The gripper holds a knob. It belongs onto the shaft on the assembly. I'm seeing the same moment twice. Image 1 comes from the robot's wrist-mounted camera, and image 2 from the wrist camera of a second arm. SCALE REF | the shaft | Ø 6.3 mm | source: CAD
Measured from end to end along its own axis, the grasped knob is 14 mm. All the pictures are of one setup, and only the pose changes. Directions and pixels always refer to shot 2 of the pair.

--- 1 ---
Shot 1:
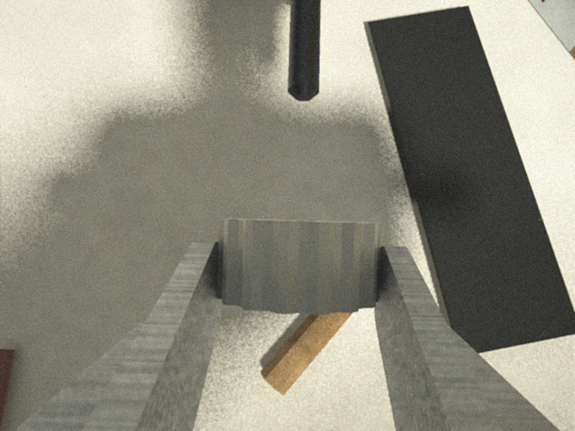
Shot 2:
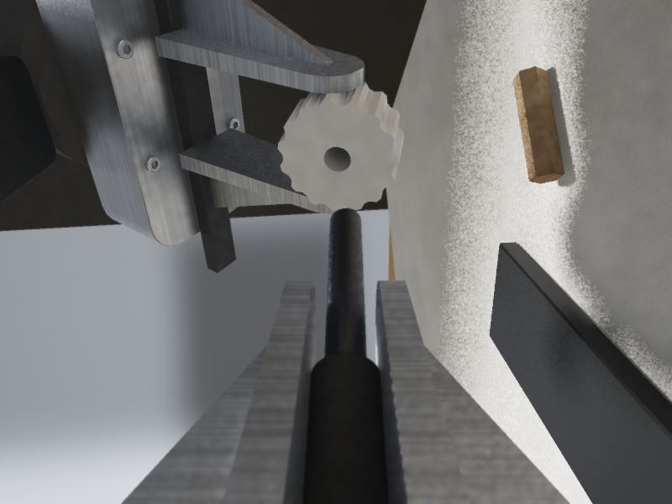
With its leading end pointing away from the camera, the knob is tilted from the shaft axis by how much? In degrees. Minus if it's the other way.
0

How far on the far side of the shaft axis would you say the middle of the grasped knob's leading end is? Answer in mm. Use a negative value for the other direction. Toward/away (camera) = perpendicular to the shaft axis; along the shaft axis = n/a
0.0

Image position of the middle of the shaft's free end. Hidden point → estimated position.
[345, 217]

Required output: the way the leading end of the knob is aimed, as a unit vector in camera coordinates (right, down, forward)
[-0.17, 0.60, -0.78]

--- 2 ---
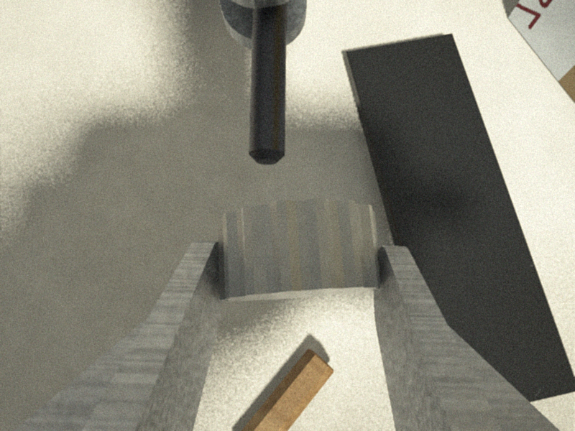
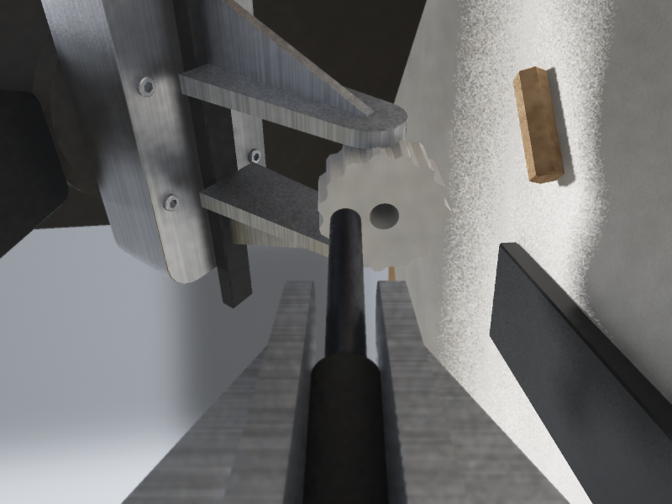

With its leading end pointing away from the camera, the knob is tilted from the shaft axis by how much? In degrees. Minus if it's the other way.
-4

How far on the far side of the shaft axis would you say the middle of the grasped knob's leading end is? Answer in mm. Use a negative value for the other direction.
5.9

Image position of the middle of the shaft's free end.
[345, 217]

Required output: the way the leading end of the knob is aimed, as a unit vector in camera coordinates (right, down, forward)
[0.04, 0.54, -0.84]

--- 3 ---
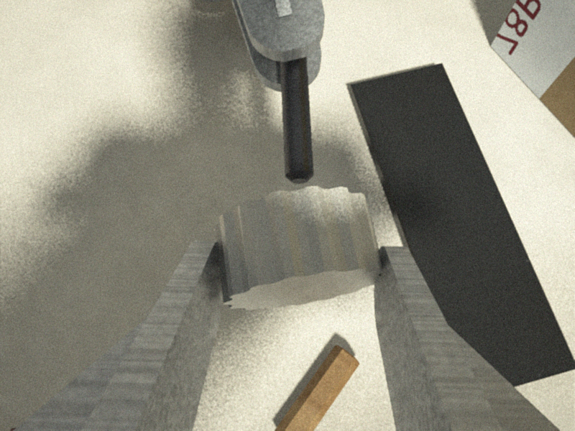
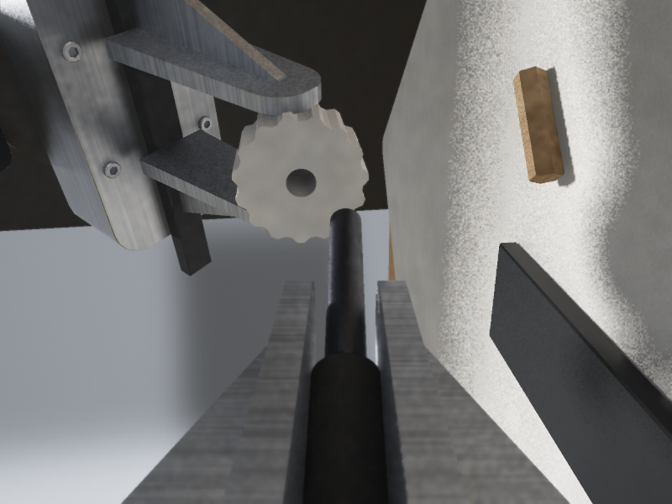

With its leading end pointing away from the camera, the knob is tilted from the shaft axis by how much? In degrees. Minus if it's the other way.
-8

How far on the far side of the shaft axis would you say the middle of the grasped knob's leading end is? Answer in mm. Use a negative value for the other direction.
-1.2

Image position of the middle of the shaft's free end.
[345, 217]

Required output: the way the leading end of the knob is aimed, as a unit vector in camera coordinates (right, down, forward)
[0.11, 0.50, -0.86]

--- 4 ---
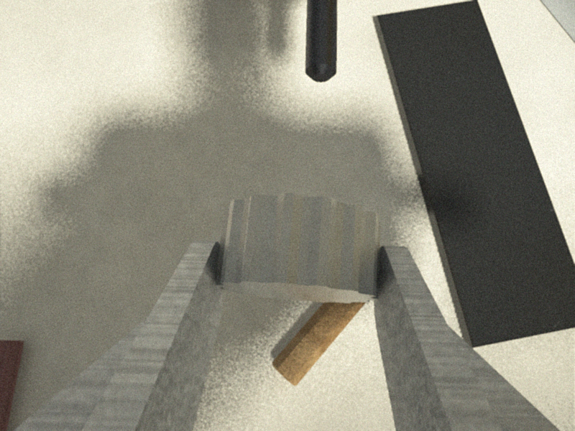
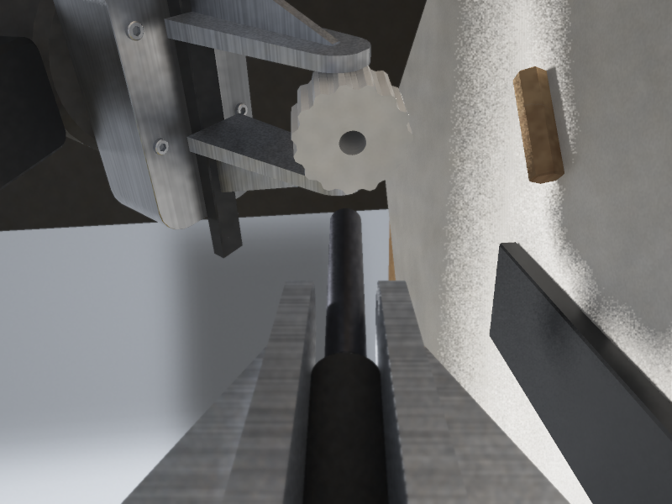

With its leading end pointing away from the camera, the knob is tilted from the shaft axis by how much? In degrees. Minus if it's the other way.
3

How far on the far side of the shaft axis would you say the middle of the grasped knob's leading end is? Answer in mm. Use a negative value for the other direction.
-2.9

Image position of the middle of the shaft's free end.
[345, 217]

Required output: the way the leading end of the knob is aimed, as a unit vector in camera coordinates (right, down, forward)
[0.08, 0.65, -0.76]
